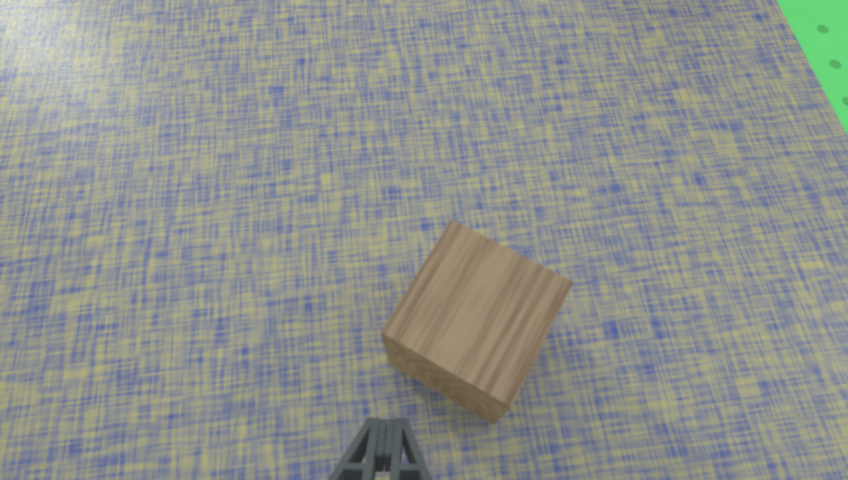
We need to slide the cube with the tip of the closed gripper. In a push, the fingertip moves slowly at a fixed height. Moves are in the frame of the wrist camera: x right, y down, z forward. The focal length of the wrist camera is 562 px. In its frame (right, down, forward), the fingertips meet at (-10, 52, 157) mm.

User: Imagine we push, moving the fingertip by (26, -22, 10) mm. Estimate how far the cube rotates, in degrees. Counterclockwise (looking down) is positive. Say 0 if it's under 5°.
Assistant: 20
